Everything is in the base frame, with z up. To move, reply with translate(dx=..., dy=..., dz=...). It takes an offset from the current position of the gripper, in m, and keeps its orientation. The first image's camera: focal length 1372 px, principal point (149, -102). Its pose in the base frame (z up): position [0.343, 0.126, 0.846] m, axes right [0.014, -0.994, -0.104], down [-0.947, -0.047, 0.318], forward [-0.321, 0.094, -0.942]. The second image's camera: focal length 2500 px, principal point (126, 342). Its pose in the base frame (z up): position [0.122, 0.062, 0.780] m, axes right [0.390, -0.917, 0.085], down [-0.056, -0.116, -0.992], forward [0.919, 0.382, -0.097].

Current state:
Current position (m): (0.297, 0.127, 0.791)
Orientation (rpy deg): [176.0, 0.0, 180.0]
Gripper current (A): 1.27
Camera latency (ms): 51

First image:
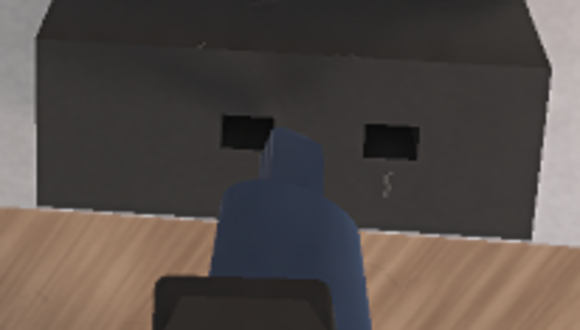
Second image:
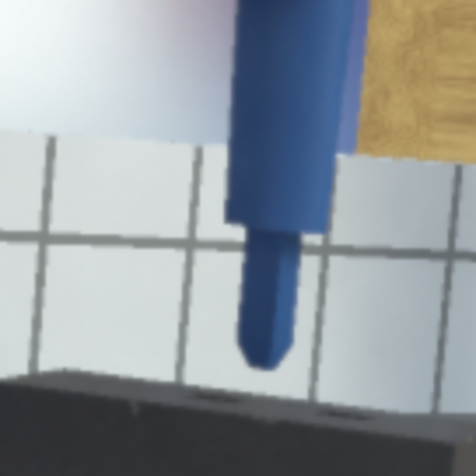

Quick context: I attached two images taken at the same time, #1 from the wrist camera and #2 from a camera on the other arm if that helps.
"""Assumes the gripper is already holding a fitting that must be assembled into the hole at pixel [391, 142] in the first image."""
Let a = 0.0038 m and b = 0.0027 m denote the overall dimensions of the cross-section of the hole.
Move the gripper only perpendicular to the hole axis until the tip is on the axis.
translate(dx=-0.001, dy=-0.007, dz=0.000)
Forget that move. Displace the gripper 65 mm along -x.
translate(dx=-0.065, dy=0.000, dz=0.000)
